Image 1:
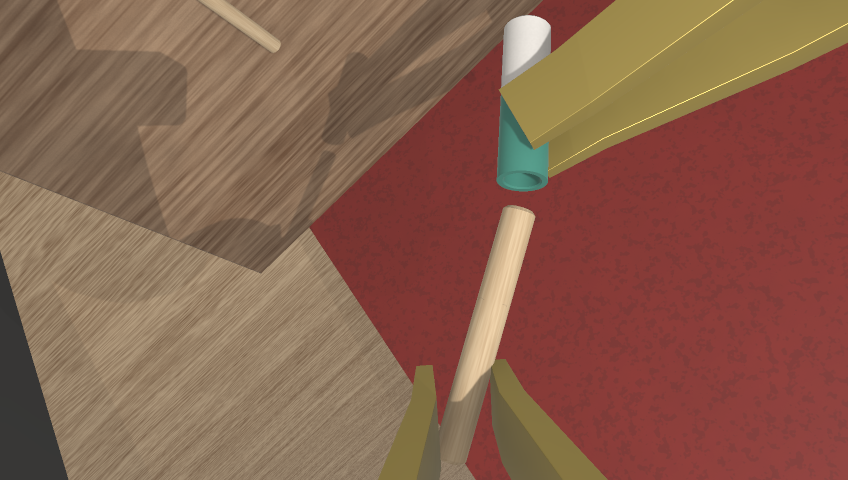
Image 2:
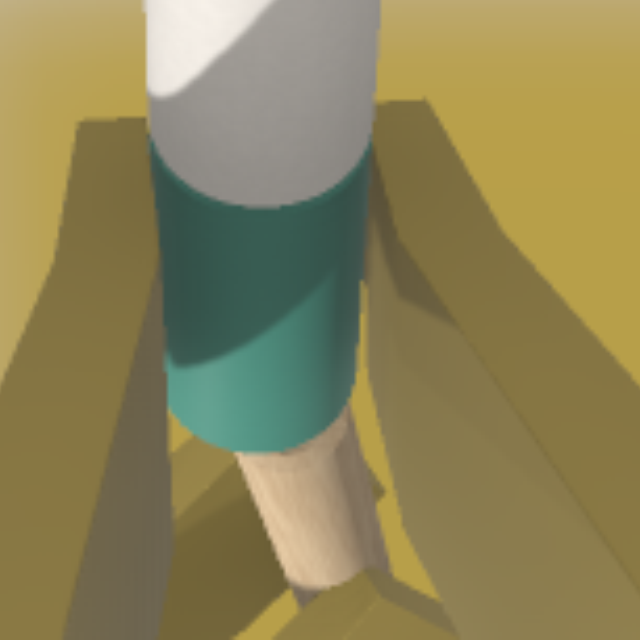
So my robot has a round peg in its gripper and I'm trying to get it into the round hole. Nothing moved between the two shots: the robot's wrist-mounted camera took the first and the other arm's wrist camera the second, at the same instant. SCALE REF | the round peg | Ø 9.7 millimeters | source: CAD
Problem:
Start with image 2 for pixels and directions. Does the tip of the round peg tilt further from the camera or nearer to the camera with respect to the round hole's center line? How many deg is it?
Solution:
17 deg nearer

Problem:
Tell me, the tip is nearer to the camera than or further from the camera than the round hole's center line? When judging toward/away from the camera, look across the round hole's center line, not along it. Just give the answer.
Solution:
further

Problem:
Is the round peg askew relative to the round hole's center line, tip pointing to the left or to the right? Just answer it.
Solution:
left

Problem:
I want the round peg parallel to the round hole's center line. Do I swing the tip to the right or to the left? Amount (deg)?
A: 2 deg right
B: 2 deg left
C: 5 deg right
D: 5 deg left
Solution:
C
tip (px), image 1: (520, 209)
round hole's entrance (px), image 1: (522, 181)
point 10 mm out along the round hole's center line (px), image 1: (521, 212)
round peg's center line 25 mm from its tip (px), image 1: (496, 290)
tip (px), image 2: (284, 404)
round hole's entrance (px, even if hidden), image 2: (255, 362)
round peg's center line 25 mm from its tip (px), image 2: (308, 478)
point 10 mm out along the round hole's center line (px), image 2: (254, 432)
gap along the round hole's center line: 8 mm
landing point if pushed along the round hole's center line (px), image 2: (286, 348)
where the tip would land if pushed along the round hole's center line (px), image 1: (521, 184)
